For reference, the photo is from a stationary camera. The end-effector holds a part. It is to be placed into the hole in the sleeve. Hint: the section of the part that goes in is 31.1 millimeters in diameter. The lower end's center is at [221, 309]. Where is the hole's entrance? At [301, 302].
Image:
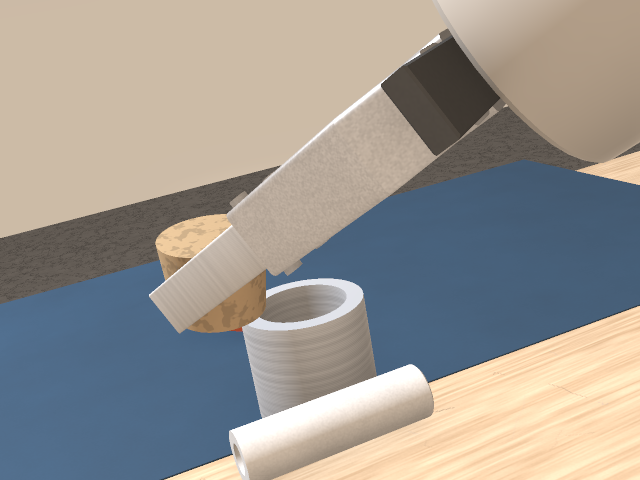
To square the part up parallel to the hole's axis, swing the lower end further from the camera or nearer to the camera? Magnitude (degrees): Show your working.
If it were straight, the part would be seen about 69° from end-on
It's seen about 62° from end-on
Its upper end leans 69 - 62 = 7° nearer to the camera, so its lower end points further from the camera
So: nearer, 7°
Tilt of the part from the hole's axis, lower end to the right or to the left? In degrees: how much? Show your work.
Lower end at [221, 309]
20 mm back along its center line: [212, 252]
If it were straight, that would be at [208, 250]
The difference has a component of 4.1 px to the right
At about 3.28 px/mm, that's 4.1 / 3.28 = 1.2 mm
Its upper end leans asin(1.2 / 20) = 3° that way, so its lower end points to the left
So: left, 3°
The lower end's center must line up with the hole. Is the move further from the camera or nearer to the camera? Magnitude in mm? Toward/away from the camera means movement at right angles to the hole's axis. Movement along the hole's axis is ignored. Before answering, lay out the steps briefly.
Lower end at [221, 309], hole at [301, 302]
Gap along the axis ≈ 10.5 mm
Pushed straight in, it lands at [228, 339]
Its miss has a component of 21.1 px nearer to the camera
Scale that way ≈ 1.17 px/mm
Offset = 21.1 / 1.17 = 18.0 mm
So: further, 18.0 mm
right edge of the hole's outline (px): [345, 293]
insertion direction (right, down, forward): [0.17, 0.94, 0.30]
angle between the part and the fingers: 52°
